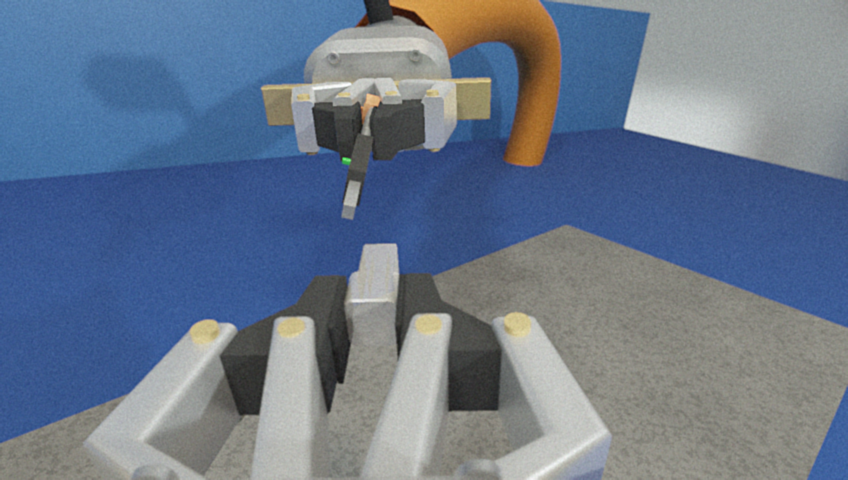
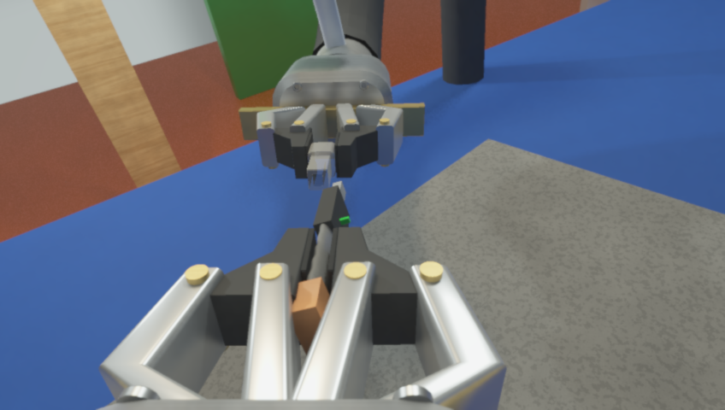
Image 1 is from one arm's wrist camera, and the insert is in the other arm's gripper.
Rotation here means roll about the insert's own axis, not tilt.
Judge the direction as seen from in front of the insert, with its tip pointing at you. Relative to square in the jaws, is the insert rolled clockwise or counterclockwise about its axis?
clockwise
